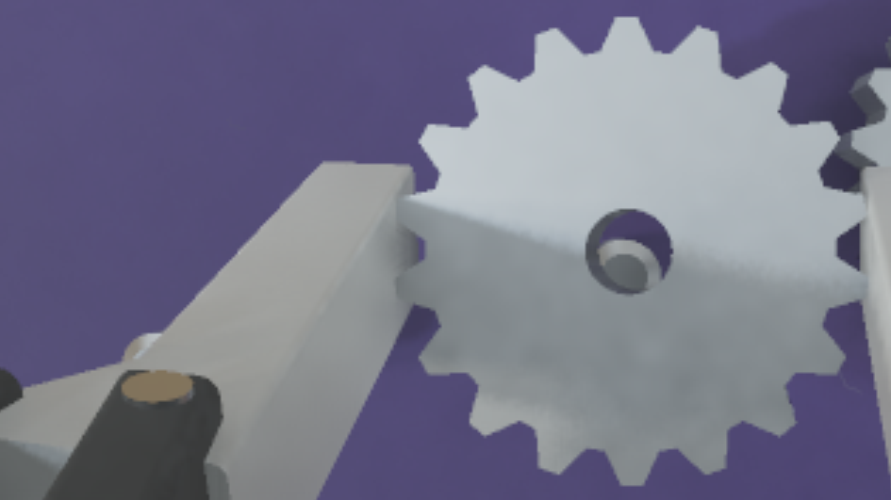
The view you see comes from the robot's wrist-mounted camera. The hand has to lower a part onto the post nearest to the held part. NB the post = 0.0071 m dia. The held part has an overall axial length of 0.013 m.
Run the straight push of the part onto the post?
Not yet. Swing the part's back end 6° to the right, pivoting on its leading end. Move the part 1.3 mm to the left and 2.6 mm toward the bottom of the picture. Then slide it straight on.
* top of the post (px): (624, 276)
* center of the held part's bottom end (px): (638, 250)
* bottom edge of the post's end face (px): (623, 299)
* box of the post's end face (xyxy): [600, 253, 647, 299]
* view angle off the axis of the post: 2°
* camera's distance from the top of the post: 15.9 cm
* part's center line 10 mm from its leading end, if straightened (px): (642, 251)
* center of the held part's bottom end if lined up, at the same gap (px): (624, 277)
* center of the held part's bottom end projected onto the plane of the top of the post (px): (638, 250)
